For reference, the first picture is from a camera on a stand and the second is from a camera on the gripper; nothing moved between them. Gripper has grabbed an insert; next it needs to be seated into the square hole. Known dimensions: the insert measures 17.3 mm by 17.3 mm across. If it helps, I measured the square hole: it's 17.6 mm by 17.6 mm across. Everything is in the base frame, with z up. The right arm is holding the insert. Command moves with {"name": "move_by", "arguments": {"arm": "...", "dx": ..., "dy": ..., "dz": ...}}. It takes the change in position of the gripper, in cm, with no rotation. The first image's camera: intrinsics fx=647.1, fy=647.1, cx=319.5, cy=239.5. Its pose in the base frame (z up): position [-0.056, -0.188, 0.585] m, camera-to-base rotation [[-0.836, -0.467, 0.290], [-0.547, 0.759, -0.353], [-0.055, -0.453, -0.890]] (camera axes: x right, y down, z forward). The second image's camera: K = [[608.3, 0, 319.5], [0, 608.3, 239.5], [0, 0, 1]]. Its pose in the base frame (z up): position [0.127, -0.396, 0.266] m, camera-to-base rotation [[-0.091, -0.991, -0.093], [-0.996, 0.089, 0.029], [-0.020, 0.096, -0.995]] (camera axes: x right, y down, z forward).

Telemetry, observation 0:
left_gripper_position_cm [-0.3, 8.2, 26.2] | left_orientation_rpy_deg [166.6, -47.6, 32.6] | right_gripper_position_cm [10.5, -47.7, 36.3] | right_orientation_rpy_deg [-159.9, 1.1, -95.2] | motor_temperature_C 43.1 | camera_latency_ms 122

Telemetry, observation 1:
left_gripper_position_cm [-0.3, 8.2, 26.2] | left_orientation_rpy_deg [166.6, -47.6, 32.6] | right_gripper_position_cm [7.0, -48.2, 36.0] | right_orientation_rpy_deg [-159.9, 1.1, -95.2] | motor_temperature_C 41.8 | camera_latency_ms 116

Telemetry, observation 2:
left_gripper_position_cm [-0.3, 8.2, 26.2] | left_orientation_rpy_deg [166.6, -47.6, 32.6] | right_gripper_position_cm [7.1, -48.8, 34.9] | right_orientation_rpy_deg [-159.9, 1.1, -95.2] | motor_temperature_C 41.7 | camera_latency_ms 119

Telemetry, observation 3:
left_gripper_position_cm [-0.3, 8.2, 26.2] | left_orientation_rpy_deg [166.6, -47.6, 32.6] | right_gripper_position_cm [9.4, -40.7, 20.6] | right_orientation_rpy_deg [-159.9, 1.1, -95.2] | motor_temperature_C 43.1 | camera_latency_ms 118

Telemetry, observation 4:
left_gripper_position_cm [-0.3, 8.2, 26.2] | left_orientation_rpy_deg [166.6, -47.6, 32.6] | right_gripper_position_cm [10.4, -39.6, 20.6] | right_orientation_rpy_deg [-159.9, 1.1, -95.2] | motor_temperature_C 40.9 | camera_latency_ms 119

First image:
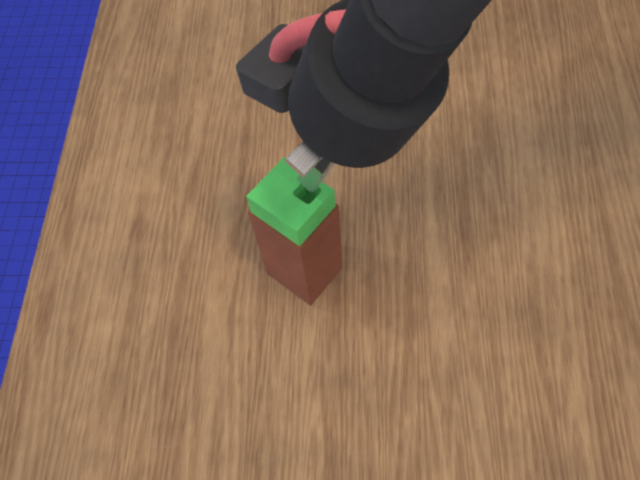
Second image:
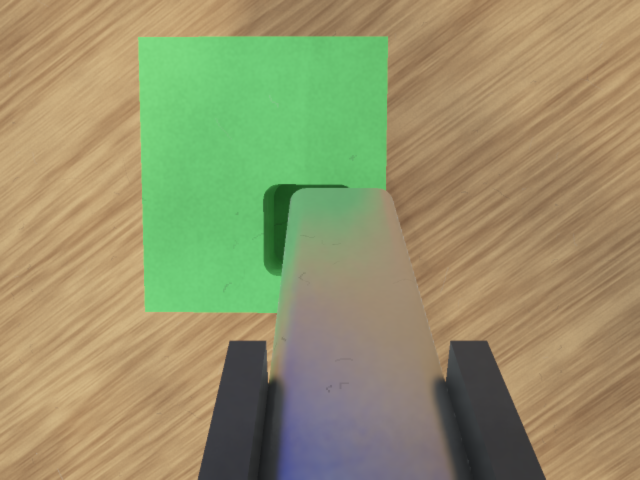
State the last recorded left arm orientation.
[166.6, -47.6, 32.6]
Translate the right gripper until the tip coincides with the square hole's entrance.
{"name": "move_by", "arguments": {"arm": "right", "dx": 0.0, "dy": 0.6, "dz": -1.2}}
